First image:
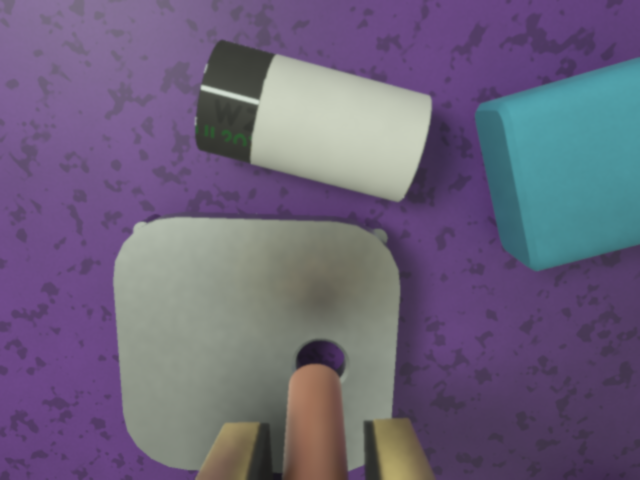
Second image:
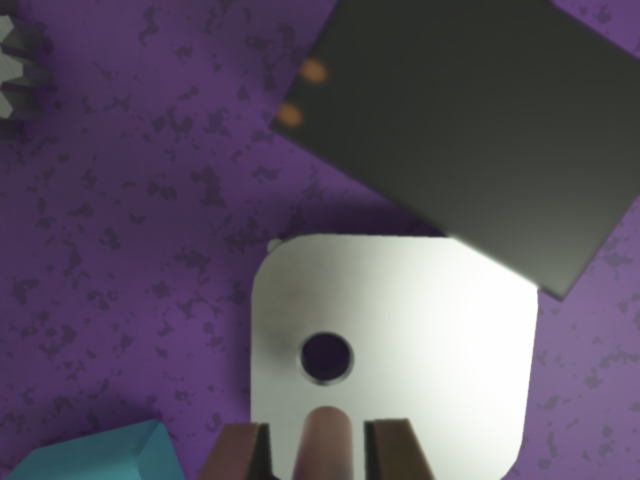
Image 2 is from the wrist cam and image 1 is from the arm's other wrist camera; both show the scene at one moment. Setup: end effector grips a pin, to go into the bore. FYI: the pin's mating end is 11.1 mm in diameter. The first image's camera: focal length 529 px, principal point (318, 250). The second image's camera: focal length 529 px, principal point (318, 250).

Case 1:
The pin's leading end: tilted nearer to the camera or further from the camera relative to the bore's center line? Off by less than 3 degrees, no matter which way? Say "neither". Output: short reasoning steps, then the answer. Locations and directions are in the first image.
If it were straight, the pin would be seen about 29° from end-on
It's seen about 36° from end-on
Its back end leans 36 - 29 = 7° further from the camera, so its leading end points nearer to the camera
Answer: Nearer

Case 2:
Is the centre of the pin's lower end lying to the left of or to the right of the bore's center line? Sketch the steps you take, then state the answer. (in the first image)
Leading end at (315, 386), bore at (320, 365)
Gap along the axis ≈ 22.9 mm
Pushed straight in, it lands at (316, 341)
Its miss has a component of 4.4 px to the left
Scale that way ≈ 3.91 px/mm
Offset = 4.4 / 3.91 = 1.1 mm
Answer: Left

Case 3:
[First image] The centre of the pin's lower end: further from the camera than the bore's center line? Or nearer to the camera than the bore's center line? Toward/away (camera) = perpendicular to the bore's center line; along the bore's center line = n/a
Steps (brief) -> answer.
The first image: leading end at (315, 386), bore at (320, 365)
The second image: leading end at (327, 430), bore at (325, 359)
Let g be the gap along the axis, d the offset away from the first image's camera, and s the offset to the right in the first image
s ≈ -1.1 mm
In the first image it looks 4.4 mm out along the axis: 0.45 g + 0.89 d + 0.01 s = 4.4
In the second image it looks 15.2 mm out along the axis: 0.4 g - 0.92 d + 0.02 s = 15.2
Solving: g = 22.9 mm, d = -6.6 mm
Answer: Nearer
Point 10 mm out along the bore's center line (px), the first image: (320, 384)
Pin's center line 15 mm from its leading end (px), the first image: (315, 435)
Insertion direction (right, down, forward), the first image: [0.01, -0.25, 0.97]
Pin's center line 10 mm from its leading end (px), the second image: (325, 451)
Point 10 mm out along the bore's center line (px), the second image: (324, 376)
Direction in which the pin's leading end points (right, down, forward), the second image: [0.05, -0.08, 1.00]
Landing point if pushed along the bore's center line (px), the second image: (328, 383)

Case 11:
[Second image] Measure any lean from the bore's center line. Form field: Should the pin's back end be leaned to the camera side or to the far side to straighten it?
The back end should be leaned 7° to the far side.

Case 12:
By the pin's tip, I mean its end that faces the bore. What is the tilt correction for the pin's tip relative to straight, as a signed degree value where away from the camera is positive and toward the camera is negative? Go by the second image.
-7°
